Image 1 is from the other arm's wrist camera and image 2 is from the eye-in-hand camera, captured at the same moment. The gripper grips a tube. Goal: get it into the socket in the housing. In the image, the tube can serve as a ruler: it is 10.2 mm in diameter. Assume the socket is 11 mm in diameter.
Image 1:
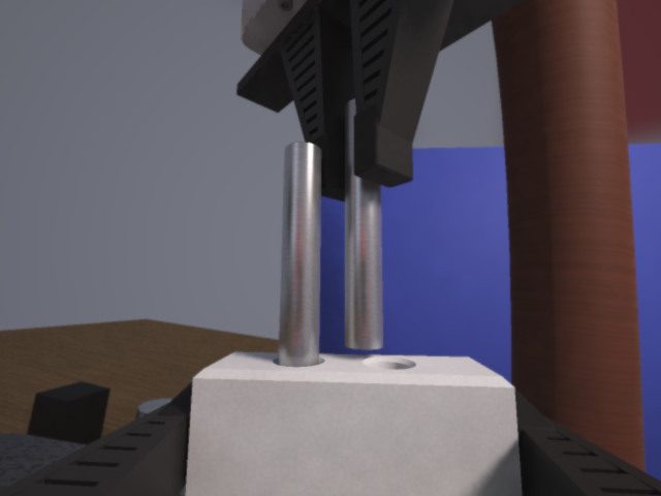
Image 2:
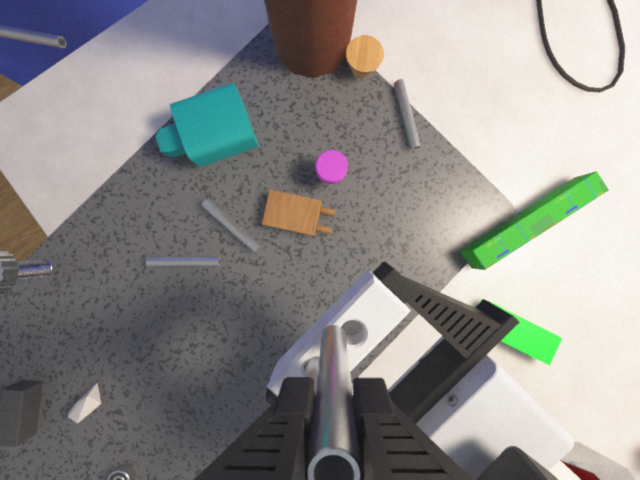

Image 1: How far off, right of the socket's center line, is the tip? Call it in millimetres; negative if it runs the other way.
-6.2
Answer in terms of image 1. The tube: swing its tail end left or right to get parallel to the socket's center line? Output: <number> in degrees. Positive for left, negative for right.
0
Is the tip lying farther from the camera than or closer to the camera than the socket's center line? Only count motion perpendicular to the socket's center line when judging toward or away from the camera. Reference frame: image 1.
Farther
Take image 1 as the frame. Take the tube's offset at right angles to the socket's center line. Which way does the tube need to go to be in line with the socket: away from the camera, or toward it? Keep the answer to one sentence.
It needs to go toward the camera.
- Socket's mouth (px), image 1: (388,362)
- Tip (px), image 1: (364,345)
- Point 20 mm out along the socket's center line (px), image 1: (387,281)
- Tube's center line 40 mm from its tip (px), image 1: (362,200)
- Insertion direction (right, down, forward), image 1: [-0.01, 0.99, -0.13]
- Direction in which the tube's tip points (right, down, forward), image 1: [-0.01, 0.99, -0.13]
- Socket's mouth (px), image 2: (352,333)
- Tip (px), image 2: (333,337)
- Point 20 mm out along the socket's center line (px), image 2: (356,353)
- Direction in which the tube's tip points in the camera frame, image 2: [0.05, -0.04, 1.00]
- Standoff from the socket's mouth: 2.9 mm
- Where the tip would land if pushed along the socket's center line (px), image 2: (333,334)
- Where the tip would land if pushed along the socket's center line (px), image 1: (364,357)
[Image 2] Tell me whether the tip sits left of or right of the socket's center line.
Left
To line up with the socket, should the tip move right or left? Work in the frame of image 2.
Right
